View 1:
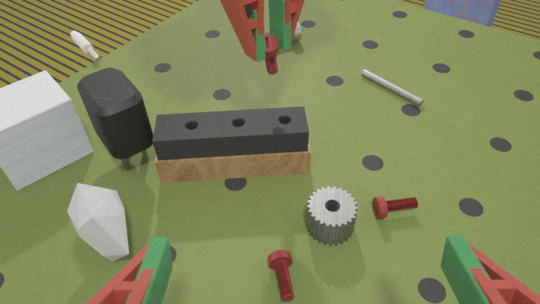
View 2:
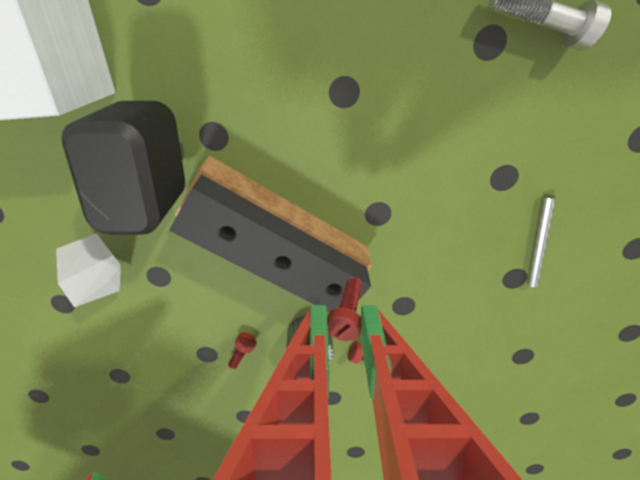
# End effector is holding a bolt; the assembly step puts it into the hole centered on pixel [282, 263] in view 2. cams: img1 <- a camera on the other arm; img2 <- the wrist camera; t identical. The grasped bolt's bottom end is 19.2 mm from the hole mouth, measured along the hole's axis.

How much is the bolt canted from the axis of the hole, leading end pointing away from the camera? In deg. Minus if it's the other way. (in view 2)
-8
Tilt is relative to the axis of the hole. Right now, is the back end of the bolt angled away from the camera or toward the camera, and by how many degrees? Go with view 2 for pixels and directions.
Away from the camera, 8 degrees
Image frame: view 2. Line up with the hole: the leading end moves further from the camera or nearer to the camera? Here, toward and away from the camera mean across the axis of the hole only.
Further
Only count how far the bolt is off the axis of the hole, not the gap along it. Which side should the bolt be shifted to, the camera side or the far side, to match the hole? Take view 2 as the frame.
The far side, 3.9 mm.
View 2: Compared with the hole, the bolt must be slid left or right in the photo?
Left
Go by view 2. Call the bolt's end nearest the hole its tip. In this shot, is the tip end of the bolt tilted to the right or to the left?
It's tilted to the right.
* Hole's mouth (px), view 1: (238, 122)
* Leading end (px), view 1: (272, 70)
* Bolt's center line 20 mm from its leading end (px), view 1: (267, 44)
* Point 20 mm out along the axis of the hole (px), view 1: (235, 92)
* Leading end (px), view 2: (354, 283)
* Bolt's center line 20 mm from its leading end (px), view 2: (343, 326)
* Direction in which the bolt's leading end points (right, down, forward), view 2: [0.26, -0.58, 0.77]
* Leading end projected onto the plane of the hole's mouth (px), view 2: (349, 254)
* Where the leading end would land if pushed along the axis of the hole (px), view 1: (273, 98)
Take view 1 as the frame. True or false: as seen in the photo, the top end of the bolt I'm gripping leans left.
True
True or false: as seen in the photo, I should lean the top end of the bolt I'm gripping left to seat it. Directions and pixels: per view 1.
False
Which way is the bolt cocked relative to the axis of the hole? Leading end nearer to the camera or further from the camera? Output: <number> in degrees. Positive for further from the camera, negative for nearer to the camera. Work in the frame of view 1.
15
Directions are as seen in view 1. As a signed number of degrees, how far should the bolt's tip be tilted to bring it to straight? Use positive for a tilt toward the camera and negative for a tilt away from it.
+15°
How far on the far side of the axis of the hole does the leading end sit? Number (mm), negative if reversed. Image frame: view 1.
18.5
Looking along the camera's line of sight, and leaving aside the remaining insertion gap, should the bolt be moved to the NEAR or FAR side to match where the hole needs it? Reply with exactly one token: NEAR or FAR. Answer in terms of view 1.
NEAR
